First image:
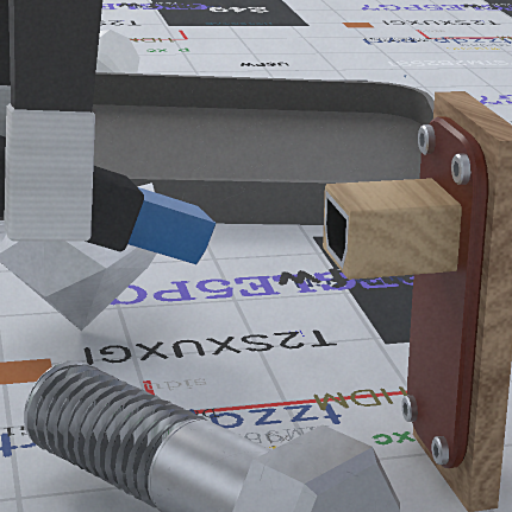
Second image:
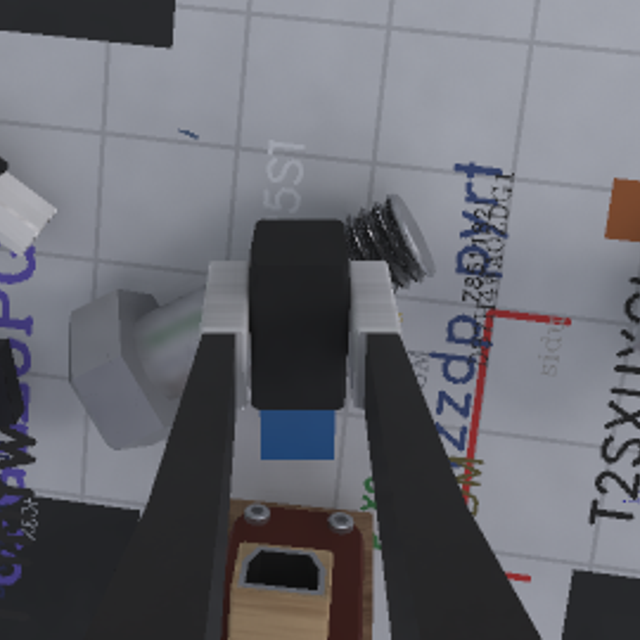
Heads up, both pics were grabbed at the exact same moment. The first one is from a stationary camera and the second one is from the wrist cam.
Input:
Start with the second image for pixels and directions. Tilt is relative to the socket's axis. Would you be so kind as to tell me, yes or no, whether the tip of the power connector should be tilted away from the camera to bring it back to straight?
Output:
No
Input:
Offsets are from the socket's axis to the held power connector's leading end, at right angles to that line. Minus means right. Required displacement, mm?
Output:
0.9 mm
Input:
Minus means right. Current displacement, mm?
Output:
-0.9 mm
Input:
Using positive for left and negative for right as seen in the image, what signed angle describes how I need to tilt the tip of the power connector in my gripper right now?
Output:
2°
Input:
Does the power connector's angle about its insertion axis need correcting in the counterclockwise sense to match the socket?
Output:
No.
